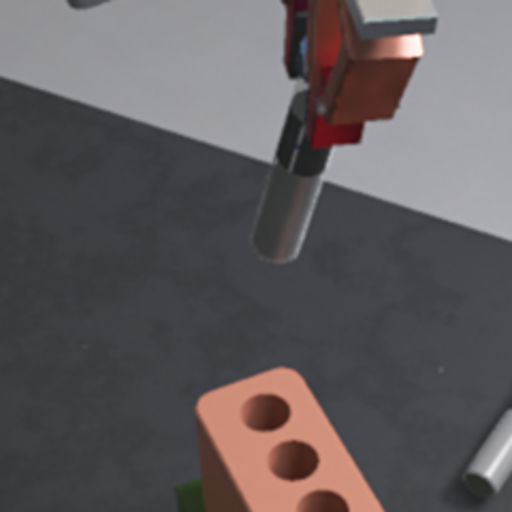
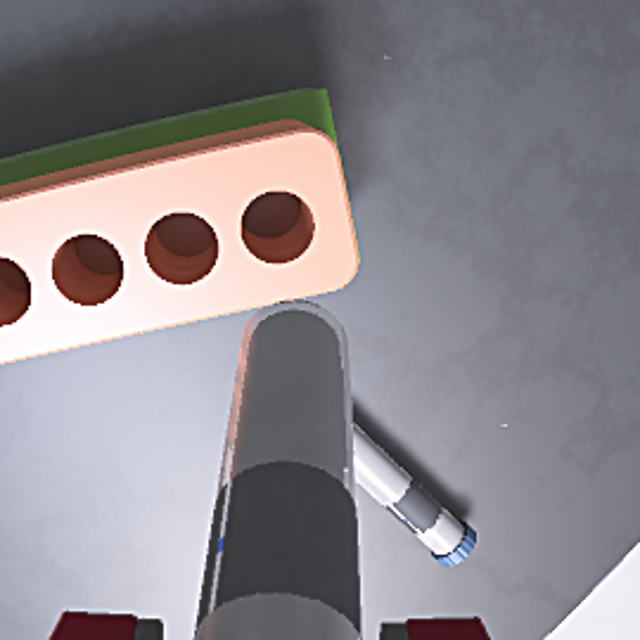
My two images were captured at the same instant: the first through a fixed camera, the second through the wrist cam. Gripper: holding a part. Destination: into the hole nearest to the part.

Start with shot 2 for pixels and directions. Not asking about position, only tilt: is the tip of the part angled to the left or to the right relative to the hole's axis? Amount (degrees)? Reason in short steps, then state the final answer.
Tip at (294, 344)
50 mm back along its center line: (281, 583)
If it were straight, that would be at (338, 494)
The difference has a component of 53.0 px to the left
At about 10.02 px/mm, that's 53.0 / 10.02 = 5.3 mm
Its rear end leans asin(5.3 / 50) = 6° that way, so its tip points to the right
Answer: Right, 6°
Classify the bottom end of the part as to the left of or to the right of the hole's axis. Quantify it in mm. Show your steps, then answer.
Tip at (294, 344), hole at (277, 227)
Gap along the axis ≈ 82.5 mm
Pushed straight in, it lands at (265, 244)
Its miss has a component of 12.4 px to the left
Scale that way ≈ 4.18 px/mm
Offset = 12.4 / 4.18 = 3.0 mm
Answer: Left, 3.0 mm
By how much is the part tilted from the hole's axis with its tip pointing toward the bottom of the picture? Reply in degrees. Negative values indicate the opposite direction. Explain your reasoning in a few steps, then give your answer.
Tip at (294, 344)
50 mm back along its center line: (281, 583)
If it were straight, that would be at (338, 494)
The difference has a component of 95.2 px toward the bottom of the picture
At about 8.69 px/mm, that's 95.2 / 8.69 = 11.0 mm
Its rear end leans asin(11.0 / 50) = 13° that way, so its tip points toward the top of the picture
Answer: -13
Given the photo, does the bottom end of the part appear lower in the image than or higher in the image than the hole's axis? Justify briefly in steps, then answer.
Tip at (294, 344), hole at (277, 227)
Gap along the axis ≈ 82.5 mm
Pushed straight in, it lands at (265, 244)
Its miss has a component of 17.1 px toward the bottom of the picture
Scale that way ≈ 4.12 px/mm
Offset = 17.1 / 4.12 = 4.2 mm
Answer: Lower
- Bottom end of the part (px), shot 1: (273, 246)
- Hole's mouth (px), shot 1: (265, 412)
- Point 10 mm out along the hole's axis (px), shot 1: (264, 393)
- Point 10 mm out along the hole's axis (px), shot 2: (280, 234)
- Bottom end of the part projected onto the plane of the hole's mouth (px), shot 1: (278, 416)
